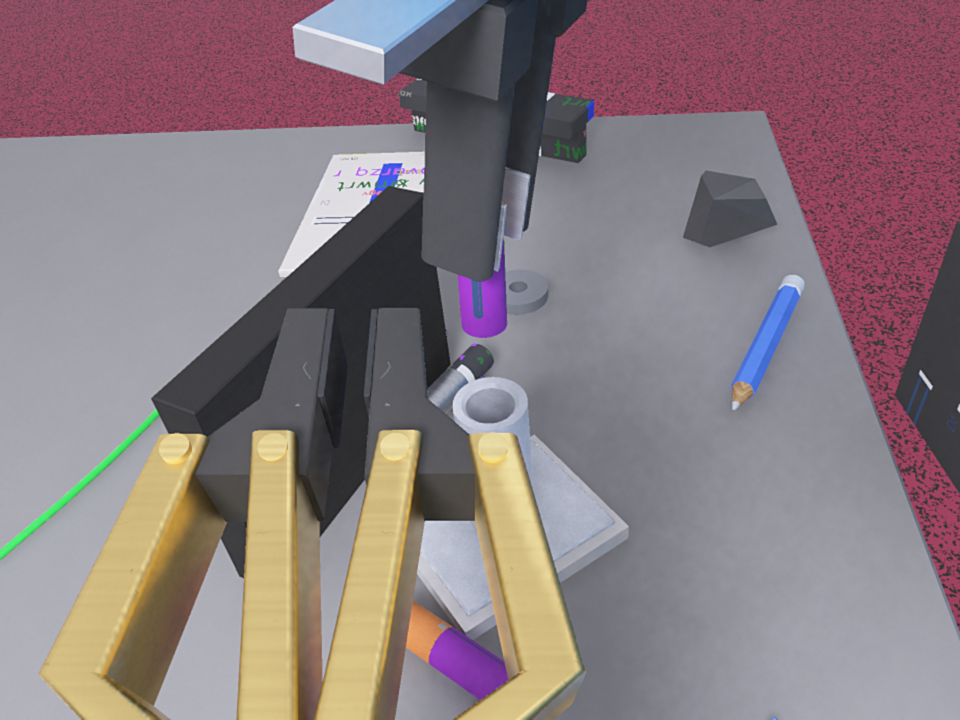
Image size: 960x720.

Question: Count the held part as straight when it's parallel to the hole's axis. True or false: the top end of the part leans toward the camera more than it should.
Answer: False

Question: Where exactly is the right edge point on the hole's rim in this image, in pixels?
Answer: (515, 400)

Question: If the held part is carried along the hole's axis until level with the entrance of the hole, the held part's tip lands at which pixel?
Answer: (492, 398)

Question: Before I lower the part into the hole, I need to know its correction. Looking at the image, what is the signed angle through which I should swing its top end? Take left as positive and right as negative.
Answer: 2°

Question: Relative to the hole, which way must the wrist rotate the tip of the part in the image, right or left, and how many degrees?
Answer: Right, 2 degrees

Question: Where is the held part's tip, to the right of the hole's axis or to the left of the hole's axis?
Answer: Right

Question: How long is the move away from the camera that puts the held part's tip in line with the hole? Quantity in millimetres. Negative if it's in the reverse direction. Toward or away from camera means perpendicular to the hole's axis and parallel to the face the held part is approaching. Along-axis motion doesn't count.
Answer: -2.0

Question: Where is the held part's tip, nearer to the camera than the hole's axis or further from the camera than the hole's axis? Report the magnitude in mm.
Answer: 2.0 mm further

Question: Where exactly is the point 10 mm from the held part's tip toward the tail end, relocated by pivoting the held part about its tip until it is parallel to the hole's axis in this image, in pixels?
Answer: (481, 299)

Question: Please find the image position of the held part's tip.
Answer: (484, 325)

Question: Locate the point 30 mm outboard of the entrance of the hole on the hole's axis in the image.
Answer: (482, 334)

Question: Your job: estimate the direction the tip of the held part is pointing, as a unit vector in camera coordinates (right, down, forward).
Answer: [0.05, 0.79, 0.61]

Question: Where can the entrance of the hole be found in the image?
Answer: (490, 402)

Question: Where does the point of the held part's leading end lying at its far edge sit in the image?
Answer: (483, 312)
